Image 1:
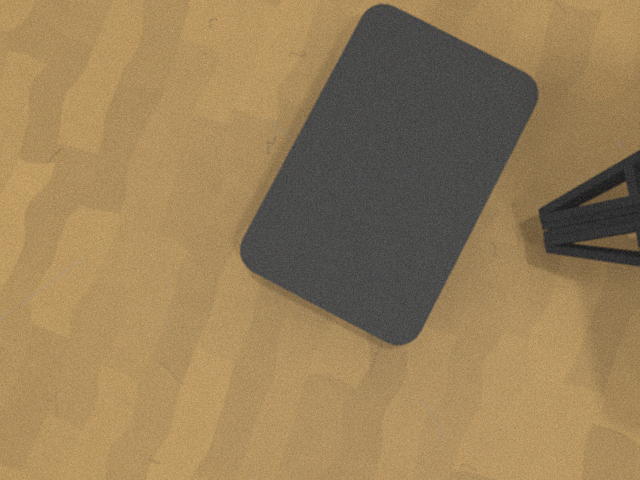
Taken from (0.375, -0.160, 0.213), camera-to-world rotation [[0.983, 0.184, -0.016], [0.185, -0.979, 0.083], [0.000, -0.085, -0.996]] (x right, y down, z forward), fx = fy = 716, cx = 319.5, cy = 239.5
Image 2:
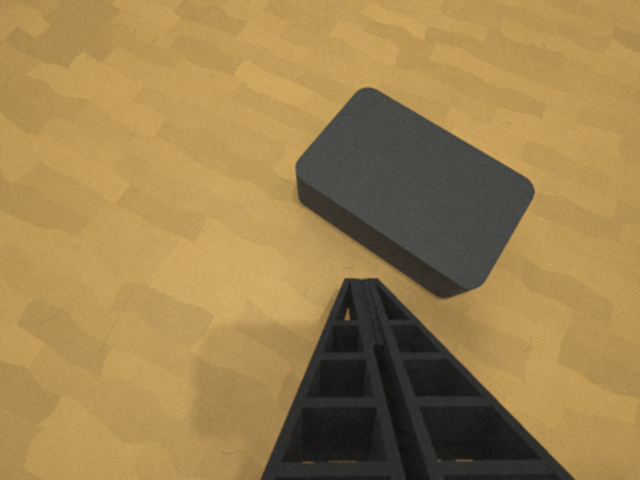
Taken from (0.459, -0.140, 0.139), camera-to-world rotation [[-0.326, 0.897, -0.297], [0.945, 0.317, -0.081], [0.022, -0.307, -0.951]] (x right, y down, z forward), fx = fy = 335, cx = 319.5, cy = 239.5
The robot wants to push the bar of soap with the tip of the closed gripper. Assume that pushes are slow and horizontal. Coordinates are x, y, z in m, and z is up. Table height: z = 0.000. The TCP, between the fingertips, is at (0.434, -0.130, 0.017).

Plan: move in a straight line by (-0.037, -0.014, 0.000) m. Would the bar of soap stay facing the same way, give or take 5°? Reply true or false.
false

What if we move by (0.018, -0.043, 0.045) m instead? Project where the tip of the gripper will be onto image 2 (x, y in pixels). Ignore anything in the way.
(187, 271)
